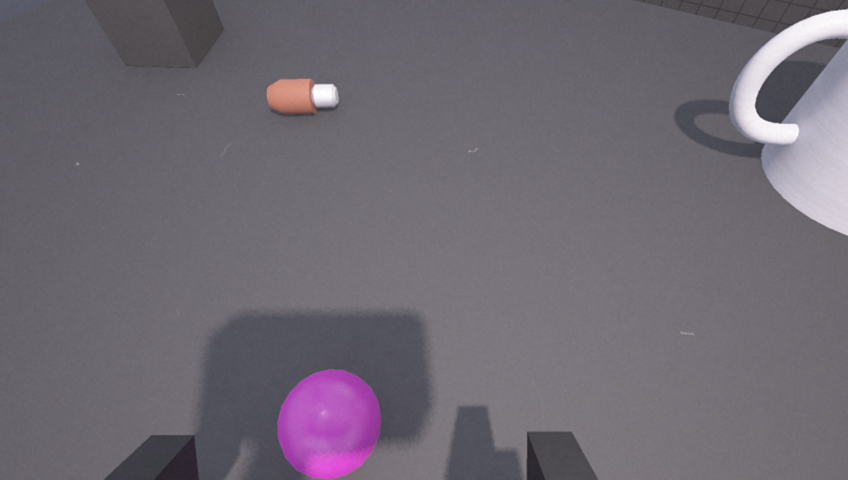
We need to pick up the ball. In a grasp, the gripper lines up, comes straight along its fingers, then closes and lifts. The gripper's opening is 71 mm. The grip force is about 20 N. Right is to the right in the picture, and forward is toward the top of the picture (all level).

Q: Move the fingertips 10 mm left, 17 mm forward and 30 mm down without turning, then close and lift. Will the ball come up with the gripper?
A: No

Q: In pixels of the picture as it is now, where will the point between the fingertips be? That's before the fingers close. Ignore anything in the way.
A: (347, 416)

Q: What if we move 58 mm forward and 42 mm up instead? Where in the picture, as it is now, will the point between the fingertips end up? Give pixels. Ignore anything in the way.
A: (357, 132)

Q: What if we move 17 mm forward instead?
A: (367, 385)

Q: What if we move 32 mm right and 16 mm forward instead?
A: (502, 389)

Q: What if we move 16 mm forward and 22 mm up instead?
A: (352, 353)

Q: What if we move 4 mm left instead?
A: (342, 463)

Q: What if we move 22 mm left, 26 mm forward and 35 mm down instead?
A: (313, 393)
